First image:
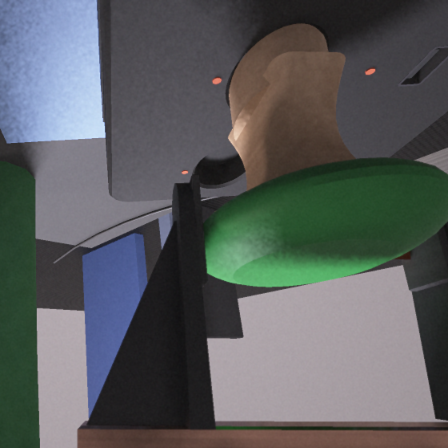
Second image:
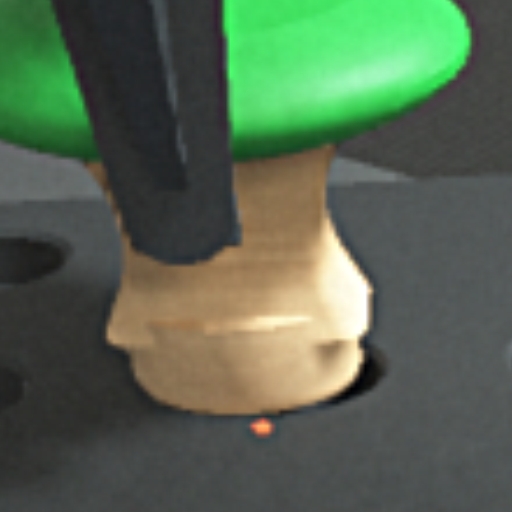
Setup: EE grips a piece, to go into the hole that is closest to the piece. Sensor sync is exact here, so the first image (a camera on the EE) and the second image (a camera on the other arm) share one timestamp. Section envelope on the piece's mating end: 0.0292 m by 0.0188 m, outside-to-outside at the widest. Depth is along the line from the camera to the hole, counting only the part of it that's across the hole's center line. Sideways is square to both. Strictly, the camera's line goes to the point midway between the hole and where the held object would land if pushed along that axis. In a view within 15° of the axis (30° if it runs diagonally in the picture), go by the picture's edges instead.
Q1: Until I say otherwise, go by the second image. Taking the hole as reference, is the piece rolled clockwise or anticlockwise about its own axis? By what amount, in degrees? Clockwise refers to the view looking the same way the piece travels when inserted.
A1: 2.9° clockwise
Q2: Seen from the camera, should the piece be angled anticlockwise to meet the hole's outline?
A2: Yes
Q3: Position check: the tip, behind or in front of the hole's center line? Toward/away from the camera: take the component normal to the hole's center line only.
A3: In front
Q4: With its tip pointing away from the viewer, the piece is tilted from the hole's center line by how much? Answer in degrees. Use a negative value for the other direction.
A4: 2.9
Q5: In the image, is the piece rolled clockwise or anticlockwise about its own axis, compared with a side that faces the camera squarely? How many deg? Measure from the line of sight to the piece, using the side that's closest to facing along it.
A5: 10.7° clockwise
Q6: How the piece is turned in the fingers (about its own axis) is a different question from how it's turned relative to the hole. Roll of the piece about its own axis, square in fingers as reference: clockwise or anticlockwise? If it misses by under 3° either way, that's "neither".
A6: Clockwise
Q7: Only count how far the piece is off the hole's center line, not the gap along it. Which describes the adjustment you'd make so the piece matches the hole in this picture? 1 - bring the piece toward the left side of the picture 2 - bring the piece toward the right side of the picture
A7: 2
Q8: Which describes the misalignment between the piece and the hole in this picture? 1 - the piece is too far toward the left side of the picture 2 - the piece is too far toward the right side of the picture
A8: 1
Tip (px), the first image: [273, 71]
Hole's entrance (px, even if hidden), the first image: [273, 76]
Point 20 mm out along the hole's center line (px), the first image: [290, 150]
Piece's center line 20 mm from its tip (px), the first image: [285, 147]
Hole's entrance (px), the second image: [268, 371]
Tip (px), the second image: [248, 373]
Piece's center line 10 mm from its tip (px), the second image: [237, 303]
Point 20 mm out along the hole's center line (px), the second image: [248, 223]
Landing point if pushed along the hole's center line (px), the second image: [249, 377]
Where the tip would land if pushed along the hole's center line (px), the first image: [272, 69]
